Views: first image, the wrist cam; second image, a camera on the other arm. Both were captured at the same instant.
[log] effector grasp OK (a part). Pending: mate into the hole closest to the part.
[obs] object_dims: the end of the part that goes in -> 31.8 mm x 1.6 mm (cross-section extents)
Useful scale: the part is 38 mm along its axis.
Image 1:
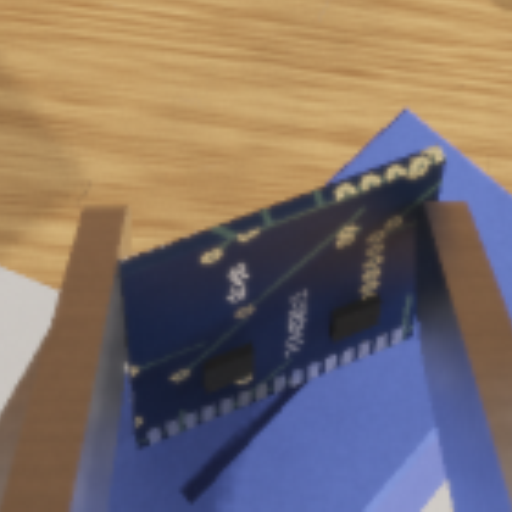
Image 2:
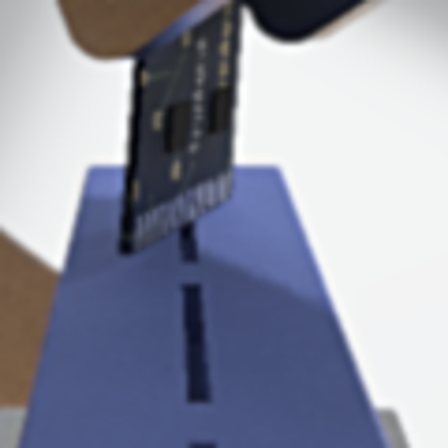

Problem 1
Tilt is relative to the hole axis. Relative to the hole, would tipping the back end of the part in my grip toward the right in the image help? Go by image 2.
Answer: No
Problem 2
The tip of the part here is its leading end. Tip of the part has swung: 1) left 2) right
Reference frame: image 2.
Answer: 1
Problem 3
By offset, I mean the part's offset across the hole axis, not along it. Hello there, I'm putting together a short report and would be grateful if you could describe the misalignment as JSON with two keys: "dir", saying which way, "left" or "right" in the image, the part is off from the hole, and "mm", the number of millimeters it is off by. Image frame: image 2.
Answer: {"dir": "left", "mm": 0.9}
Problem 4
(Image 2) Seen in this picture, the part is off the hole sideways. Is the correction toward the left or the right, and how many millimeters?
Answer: Toward the right, 0.9 mm
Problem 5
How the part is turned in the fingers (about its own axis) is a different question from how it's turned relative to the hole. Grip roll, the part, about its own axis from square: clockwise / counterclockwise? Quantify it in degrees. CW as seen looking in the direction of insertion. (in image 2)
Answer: Counterclockwise, 20°
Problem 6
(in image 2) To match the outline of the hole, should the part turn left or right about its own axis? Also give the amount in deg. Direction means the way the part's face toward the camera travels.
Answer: Right, 23°
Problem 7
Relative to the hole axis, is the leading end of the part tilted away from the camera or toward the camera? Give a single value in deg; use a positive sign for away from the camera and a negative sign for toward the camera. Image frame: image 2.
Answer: 0
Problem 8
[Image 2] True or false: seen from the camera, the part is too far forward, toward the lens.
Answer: True
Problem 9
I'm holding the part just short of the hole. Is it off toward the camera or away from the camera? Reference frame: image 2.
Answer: It's off toward the camera.
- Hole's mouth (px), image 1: (295, 380)
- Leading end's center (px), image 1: (276, 385)
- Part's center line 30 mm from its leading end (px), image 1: (284, 252)
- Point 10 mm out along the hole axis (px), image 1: (294, 334)
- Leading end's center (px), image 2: (179, 224)
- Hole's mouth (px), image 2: (187, 224)
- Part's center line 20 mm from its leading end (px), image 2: (191, 56)
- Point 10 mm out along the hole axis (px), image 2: (187, 140)
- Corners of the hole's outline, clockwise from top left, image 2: (177, 193), (192, 192), (199, 262), (180, 262)
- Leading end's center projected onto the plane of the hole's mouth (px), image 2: (179, 228)
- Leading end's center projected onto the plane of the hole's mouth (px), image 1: (277, 387)
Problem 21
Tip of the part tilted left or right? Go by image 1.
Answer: Left
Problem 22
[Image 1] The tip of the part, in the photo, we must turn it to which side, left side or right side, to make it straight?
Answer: right
